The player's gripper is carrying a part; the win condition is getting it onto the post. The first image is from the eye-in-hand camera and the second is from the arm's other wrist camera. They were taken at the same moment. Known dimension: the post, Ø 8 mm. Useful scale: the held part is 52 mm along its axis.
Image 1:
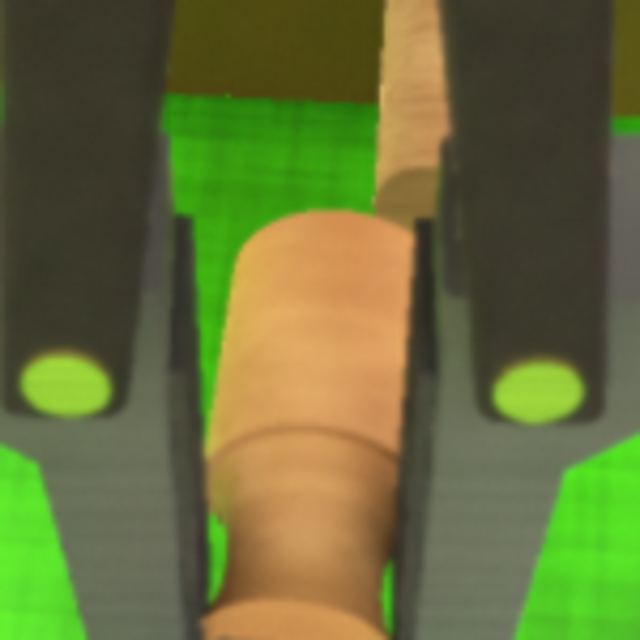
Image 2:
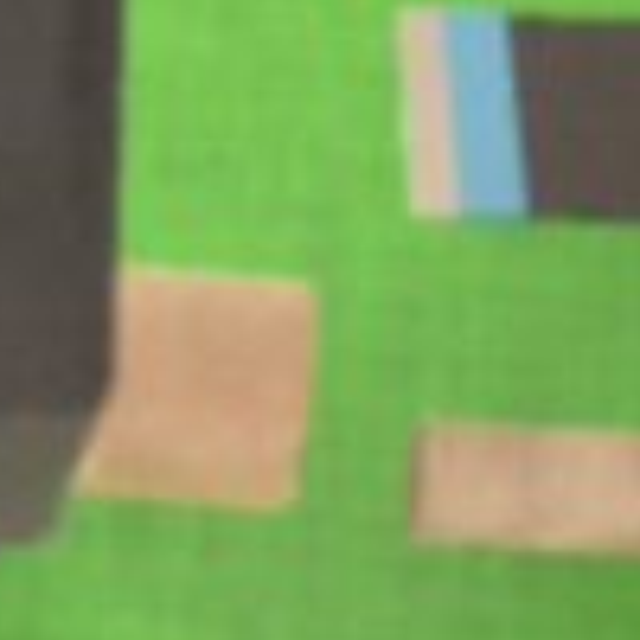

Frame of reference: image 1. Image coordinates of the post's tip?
(429, 207)

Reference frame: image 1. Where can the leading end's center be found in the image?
(342, 285)

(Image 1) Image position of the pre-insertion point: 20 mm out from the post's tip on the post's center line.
(419, 429)

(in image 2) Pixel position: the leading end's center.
(297, 398)

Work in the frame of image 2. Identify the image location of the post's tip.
(414, 480)

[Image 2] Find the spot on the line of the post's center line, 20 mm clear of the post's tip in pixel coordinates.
(114, 461)

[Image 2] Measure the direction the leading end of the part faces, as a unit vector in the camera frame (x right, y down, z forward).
[0.99, 0.11, -0.06]

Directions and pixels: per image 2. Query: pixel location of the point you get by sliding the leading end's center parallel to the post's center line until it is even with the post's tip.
(412, 405)

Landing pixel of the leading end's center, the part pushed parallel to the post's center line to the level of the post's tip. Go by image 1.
(347, 201)

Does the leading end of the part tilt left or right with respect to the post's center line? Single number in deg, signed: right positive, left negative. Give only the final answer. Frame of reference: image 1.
+3.0

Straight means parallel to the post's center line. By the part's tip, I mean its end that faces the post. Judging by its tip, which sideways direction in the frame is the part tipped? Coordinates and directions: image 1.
Right
